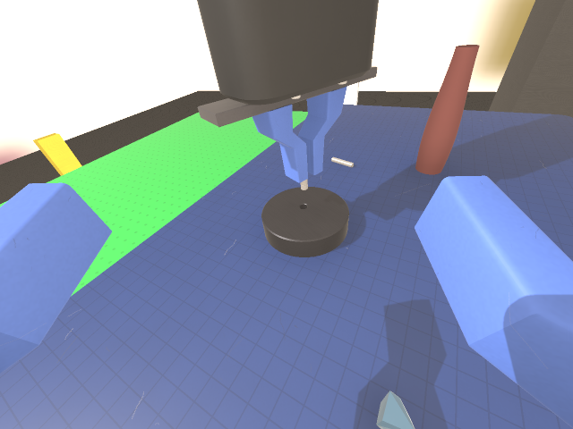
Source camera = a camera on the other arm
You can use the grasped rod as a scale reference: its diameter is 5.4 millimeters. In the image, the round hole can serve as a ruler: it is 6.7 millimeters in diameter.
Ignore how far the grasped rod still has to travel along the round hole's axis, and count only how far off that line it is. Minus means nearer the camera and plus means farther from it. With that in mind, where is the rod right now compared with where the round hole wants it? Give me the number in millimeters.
-2 mm

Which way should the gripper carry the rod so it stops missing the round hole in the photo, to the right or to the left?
It should carry it to the left.

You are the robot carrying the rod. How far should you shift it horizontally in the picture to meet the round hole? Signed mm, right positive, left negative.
-2 mm
